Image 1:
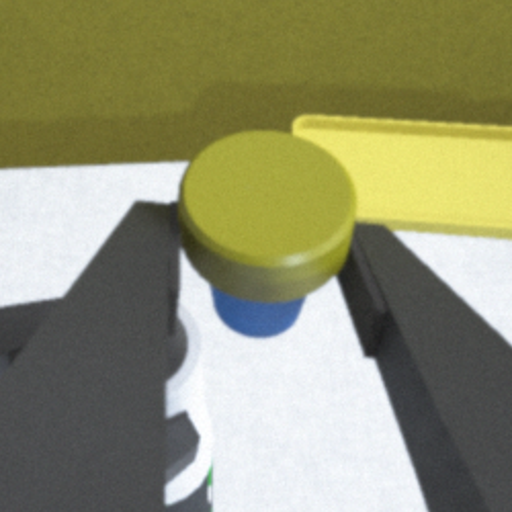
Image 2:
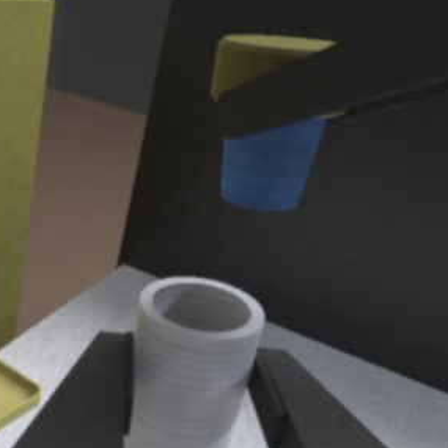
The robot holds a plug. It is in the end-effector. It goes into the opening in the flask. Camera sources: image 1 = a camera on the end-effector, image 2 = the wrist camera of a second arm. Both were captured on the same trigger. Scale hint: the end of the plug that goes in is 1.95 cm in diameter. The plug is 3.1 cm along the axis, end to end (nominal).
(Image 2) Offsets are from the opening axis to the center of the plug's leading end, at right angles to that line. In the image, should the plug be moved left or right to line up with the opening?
Left
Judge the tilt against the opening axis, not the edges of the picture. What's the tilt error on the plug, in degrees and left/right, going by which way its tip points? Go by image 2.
2° right
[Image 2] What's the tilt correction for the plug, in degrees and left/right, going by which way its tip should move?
2° left
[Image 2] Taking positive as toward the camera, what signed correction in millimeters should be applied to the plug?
+22 mm
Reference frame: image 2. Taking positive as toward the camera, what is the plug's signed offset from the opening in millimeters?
-22 mm
